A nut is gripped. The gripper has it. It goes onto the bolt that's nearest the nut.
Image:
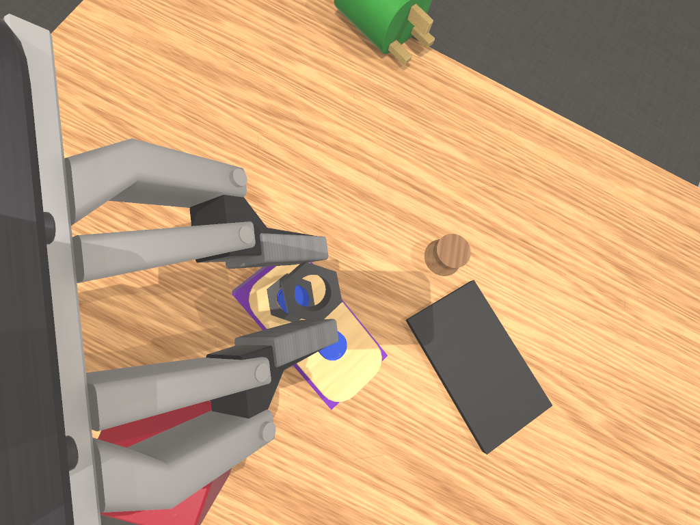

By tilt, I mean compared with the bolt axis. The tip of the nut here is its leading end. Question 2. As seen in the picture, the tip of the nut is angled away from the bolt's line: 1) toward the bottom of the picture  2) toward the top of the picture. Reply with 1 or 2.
2
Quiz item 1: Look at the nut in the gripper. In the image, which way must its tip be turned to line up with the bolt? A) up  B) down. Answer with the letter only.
B
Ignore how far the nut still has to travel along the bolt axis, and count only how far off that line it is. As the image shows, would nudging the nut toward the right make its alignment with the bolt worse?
Yes
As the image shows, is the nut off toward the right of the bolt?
Yes
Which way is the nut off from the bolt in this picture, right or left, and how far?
Right, 4.8 mm
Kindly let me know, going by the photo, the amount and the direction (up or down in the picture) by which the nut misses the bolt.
Up, 3.9 mm
